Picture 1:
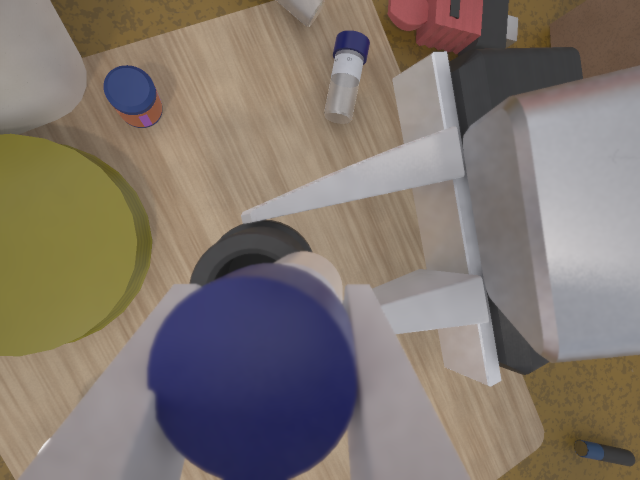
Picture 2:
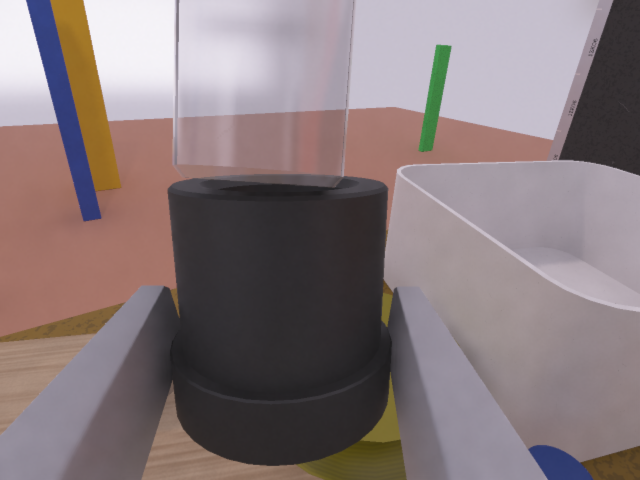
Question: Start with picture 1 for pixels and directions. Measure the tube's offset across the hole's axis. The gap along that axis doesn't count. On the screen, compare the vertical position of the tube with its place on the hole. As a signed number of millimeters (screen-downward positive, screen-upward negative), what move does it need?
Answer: +1 mm
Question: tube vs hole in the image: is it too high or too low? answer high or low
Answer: high
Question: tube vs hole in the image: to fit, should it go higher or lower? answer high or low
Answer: low
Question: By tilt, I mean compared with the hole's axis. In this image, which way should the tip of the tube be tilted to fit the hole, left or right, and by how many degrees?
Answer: Left, 7 degrees
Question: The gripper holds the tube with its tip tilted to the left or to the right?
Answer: The tip is tilted to the right.
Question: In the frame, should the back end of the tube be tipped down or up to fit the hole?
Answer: down
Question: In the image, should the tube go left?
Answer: Yes
